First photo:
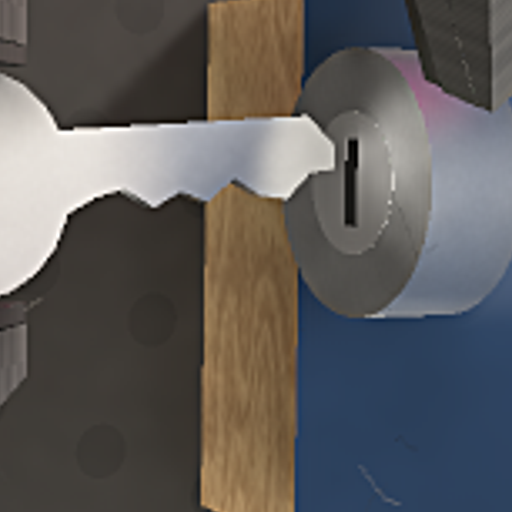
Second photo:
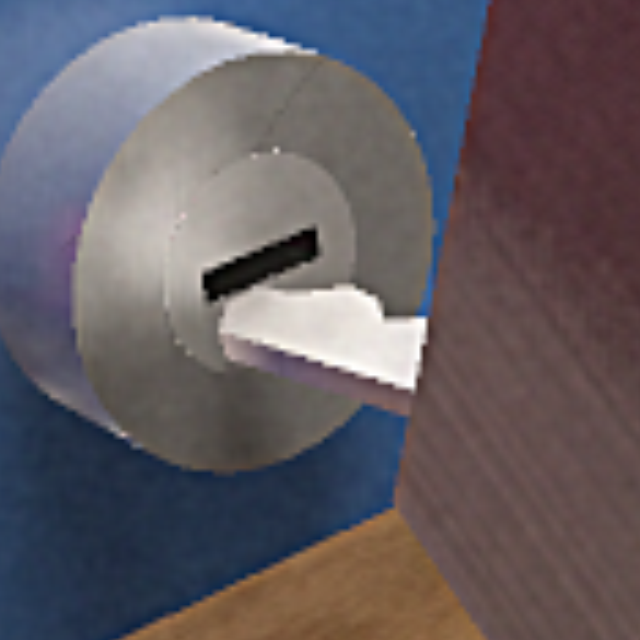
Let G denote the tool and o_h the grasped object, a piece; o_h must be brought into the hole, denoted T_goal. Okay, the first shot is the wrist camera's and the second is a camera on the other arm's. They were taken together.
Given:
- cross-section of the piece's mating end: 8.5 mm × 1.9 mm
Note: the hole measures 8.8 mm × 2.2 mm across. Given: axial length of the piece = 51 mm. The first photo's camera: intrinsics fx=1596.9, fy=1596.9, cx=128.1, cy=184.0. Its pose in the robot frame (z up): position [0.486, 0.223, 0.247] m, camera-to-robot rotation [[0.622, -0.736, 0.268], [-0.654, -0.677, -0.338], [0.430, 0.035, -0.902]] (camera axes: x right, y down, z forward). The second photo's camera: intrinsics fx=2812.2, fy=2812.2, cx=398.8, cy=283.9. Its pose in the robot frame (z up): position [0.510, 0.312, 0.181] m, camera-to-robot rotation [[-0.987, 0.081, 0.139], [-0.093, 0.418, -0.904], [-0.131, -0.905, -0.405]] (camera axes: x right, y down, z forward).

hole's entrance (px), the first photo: [351, 182]
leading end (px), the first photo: [328, 156]
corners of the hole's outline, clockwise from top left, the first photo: [345, 138], [358, 139], [356, 226], [344, 225]
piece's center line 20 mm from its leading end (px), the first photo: [157, 169]
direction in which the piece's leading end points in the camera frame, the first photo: [0.87, -0.07, 0.48]
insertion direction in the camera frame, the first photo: [0.90, 0.00, 0.43]
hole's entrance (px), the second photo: [261, 264]
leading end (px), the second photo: [246, 307]
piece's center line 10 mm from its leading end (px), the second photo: [348, 337]
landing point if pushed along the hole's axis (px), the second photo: [231, 300]
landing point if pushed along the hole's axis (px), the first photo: [343, 156]
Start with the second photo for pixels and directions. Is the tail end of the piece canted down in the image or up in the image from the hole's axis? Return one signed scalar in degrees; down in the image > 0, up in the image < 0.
-5.2
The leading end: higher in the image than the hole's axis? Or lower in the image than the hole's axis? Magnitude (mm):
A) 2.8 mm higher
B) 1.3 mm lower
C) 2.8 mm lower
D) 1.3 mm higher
C
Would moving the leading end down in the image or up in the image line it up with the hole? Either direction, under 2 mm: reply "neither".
up
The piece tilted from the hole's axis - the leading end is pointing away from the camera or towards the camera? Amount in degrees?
0.6° towards
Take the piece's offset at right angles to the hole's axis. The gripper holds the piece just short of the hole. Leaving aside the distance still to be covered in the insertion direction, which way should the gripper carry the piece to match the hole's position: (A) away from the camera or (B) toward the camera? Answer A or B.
A
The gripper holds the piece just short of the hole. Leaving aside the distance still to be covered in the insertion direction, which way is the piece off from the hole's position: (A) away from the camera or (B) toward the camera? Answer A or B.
B
